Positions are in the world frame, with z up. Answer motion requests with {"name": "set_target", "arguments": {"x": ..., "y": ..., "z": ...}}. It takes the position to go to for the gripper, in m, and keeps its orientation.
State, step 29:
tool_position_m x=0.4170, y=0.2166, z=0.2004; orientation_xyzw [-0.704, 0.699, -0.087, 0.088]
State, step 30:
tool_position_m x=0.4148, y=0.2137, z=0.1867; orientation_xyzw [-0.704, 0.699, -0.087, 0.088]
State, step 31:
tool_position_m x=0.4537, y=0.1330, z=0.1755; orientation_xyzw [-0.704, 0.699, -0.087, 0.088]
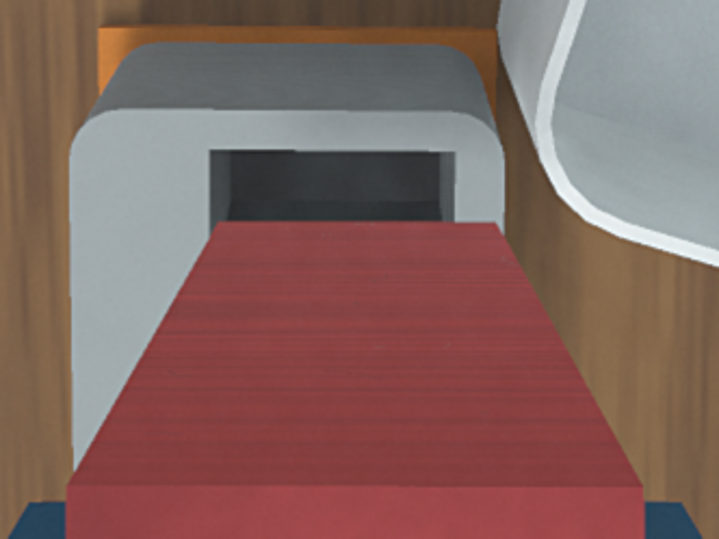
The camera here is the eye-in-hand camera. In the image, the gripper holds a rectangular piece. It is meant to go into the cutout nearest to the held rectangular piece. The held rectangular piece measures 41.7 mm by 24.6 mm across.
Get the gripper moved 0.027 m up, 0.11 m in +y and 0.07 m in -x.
{"name": "set_target", "arguments": {"x": 0.3837, "y": 0.2430, "z": 0.2025}}
